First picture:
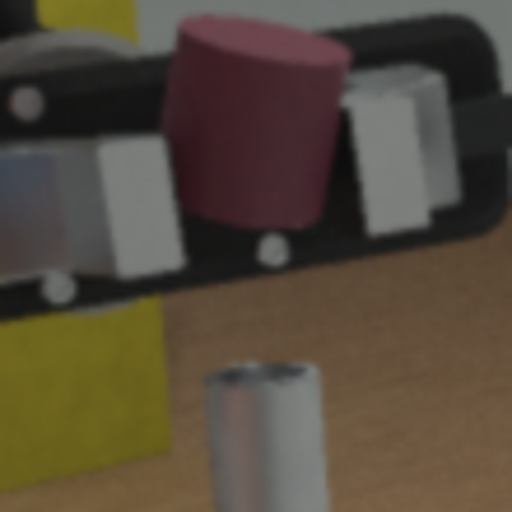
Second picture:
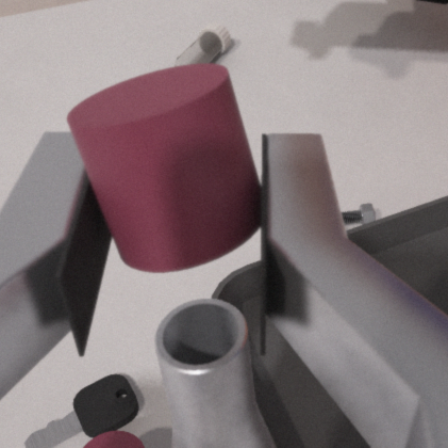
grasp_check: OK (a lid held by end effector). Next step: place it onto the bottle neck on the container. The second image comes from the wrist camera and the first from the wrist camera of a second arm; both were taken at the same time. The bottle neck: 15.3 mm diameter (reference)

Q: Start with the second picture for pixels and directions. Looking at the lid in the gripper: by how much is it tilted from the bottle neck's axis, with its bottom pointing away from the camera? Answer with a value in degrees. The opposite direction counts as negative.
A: -15

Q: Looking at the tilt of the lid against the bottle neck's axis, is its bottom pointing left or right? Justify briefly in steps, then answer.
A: Bottom at (194, 229)
20 mm back along its center line: (151, 100)
If it were straight, that would be at (175, 111)
The difference has a component of 22.3 px left
At about 7.82 px/mm, that's 22.3 / 7.82 = 2.9 mm
Its upper end leans asin(2.9 / 20) = 8° that way, so its bottom points right
=> right

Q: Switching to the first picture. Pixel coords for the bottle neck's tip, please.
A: (260, 373)

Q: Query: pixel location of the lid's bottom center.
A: (236, 200)

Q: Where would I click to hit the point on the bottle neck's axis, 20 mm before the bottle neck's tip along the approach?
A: (250, 221)

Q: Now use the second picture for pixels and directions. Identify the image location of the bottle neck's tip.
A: (200, 332)

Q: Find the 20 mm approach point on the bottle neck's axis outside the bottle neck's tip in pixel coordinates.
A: (185, 243)

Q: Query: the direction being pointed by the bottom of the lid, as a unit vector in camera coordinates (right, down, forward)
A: [0.23, 0.90, 0.38]

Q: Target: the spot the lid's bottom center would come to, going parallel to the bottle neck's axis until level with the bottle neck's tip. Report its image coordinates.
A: (210, 332)

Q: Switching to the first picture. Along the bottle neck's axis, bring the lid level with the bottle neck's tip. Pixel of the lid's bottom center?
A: (248, 374)
